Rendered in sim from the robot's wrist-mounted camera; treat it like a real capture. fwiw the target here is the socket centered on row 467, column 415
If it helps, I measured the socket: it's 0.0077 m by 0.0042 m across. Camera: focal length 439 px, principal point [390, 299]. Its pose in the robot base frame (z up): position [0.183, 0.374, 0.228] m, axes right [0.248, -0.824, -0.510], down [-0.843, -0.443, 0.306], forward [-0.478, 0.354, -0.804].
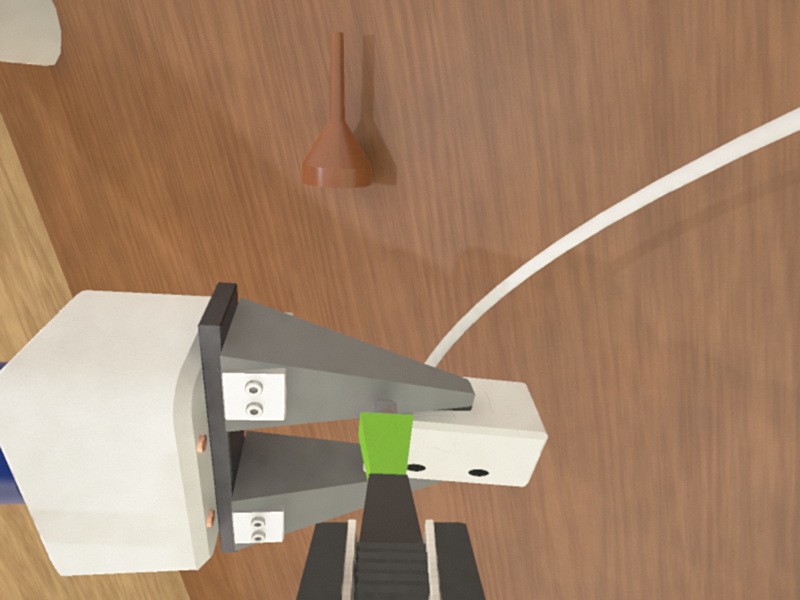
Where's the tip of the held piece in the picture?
[385, 403]
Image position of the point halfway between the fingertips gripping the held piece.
[390, 535]
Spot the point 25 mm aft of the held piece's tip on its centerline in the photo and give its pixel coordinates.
[387, 470]
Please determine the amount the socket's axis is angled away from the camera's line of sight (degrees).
51
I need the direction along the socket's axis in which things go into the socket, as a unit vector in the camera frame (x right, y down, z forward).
[-0.01, -0.50, 0.87]
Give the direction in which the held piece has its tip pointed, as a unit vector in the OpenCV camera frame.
[-0.03, -0.50, 0.87]
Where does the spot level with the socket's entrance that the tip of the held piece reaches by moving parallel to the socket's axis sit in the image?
[385, 398]
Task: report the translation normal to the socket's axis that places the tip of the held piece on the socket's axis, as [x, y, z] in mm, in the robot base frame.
[-28.6, -15.2, -9.7]
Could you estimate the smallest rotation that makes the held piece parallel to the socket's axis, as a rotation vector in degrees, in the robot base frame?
[-1, 0, 0]
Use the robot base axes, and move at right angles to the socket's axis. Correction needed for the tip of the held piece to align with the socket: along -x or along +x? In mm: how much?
29 mm -x
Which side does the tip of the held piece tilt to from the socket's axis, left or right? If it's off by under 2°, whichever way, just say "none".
none
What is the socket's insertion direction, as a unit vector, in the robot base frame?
[0.00, 0.54, -0.84]
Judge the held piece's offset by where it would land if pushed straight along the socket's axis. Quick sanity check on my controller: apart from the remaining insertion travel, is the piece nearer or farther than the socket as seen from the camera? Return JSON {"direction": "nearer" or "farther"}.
{"direction": "nearer"}
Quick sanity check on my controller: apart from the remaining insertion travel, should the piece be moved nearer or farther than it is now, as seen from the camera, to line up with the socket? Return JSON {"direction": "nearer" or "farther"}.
{"direction": "farther"}
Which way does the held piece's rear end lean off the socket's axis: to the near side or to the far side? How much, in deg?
0°
